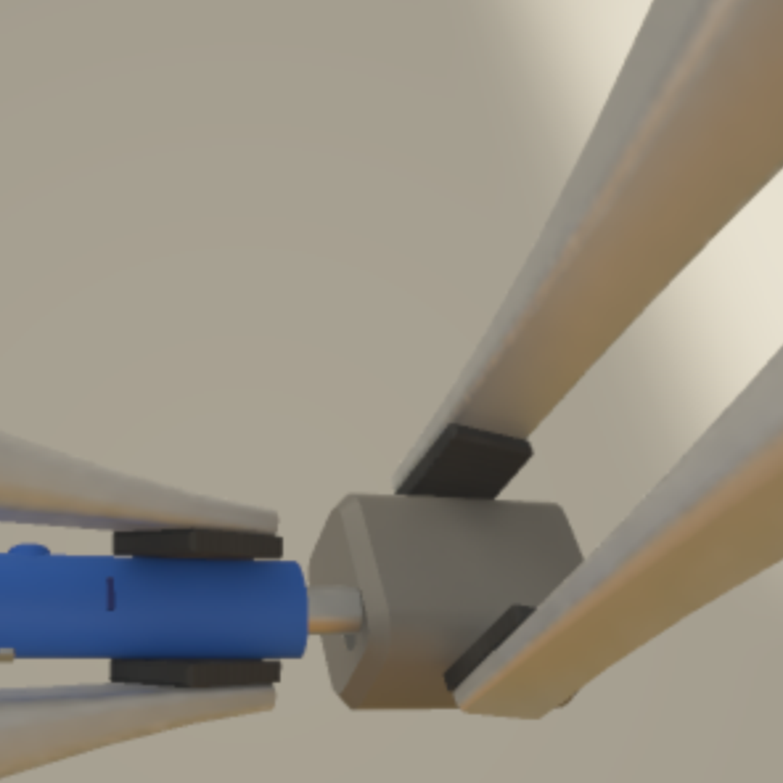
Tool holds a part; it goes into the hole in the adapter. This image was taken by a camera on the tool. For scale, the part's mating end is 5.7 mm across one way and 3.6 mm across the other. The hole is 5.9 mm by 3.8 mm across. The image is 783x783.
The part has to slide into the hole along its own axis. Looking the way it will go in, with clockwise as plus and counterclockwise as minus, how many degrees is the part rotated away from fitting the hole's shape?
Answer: +16°
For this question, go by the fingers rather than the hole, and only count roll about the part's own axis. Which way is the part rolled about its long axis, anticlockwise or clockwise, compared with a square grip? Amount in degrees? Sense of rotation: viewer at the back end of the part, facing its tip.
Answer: 20 deg anticlockwise
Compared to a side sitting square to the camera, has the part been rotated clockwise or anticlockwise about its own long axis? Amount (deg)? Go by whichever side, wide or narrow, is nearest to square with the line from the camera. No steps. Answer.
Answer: 20 deg anticlockwise
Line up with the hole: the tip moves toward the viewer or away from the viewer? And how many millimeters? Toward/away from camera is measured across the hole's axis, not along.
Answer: 3.0 mm away
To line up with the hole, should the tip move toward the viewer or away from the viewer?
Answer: Away
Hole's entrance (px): (348,627)
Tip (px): (356,610)
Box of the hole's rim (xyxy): [340, 604, 355, 651]
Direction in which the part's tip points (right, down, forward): [0.96, 0.03, 0.27]
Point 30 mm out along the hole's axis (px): (93,624)
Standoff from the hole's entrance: 0.2 mm
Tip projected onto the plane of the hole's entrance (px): (357,610)
